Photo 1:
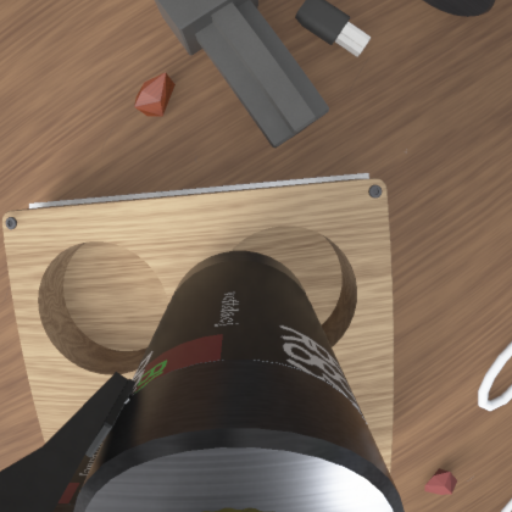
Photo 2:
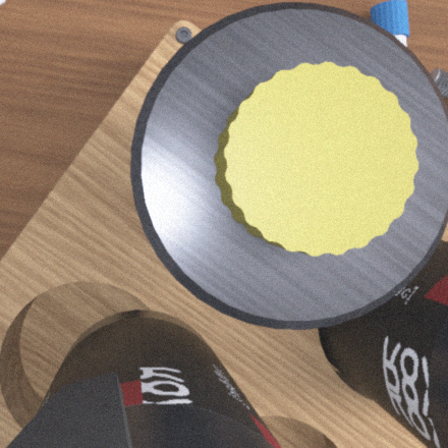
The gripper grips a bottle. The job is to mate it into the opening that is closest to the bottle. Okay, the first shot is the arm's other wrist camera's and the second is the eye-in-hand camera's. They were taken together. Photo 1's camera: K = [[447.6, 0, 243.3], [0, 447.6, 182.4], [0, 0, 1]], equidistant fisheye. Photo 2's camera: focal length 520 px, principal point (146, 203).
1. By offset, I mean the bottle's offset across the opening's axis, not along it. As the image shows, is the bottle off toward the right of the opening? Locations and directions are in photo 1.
No

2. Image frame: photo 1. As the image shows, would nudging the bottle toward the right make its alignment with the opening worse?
No

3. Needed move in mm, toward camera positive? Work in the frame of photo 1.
4 mm

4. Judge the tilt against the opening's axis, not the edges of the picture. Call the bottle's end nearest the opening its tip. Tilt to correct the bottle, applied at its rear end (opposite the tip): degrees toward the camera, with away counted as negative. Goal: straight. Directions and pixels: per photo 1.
4°

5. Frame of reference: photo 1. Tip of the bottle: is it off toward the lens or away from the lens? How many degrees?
Toward the lens, 4°

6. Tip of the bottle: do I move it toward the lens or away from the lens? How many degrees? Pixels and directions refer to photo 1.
Away from the lens, 4°
